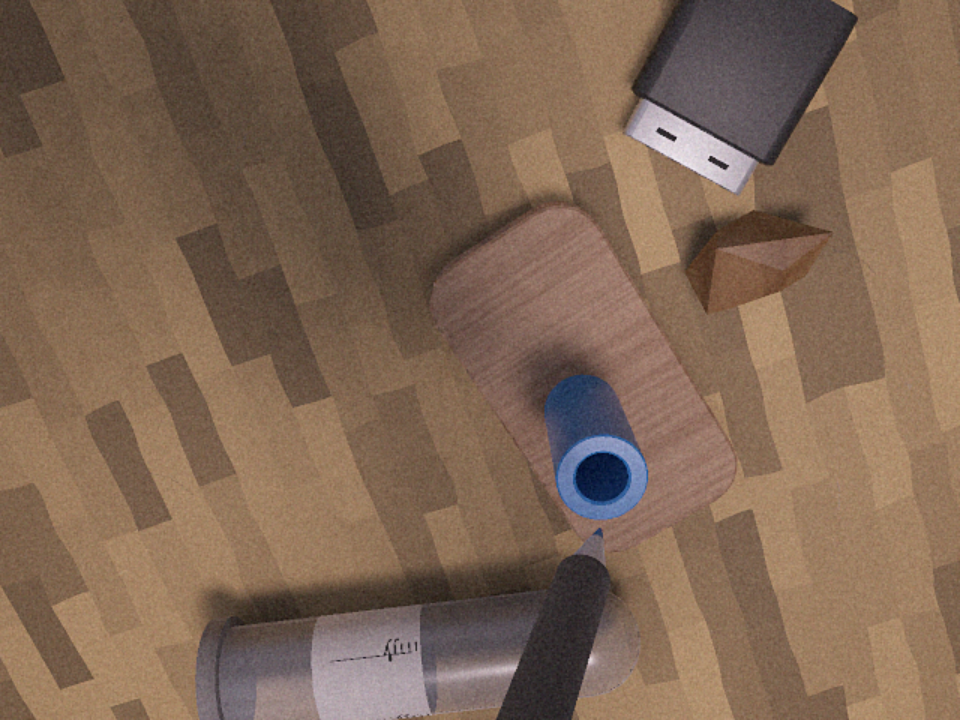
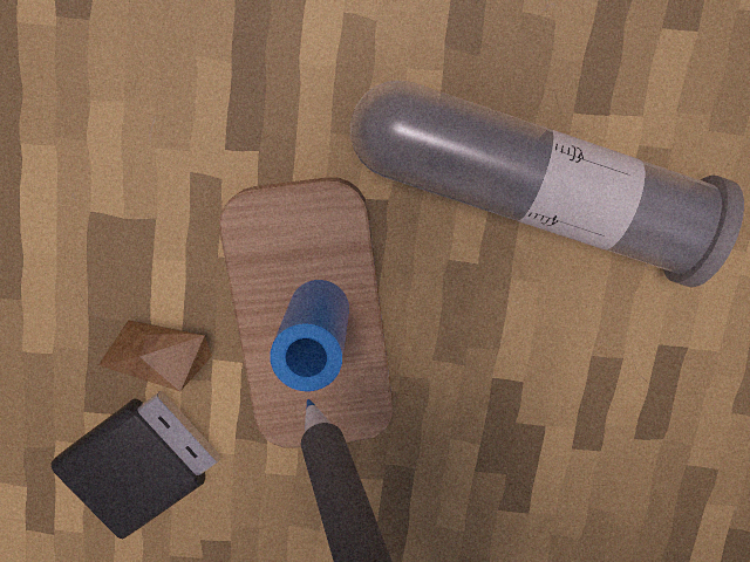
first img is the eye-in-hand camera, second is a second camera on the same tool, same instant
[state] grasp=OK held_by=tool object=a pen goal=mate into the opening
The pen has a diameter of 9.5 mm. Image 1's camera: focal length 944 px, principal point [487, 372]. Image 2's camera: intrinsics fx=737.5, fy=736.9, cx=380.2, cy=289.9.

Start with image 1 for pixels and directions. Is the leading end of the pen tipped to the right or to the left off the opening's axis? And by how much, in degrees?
15.3° right
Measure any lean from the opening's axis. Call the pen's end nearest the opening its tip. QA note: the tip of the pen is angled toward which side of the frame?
Right
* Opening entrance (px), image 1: [602, 478]
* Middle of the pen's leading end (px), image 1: [599, 530]
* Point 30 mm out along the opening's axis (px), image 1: [621, 542]
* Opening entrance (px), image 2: [306, 358]
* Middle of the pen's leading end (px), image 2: [308, 400]
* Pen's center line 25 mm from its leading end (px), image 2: [328, 459]
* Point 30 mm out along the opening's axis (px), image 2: [293, 406]
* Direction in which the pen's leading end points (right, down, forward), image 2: [-0.25, -0.35, 0.90]
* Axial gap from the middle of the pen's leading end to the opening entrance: 24.5 mm
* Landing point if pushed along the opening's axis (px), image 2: [317, 362]
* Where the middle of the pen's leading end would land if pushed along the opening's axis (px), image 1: [586, 479]
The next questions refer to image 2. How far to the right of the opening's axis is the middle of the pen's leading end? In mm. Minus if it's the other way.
3.2
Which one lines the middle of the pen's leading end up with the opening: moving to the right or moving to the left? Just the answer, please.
Left
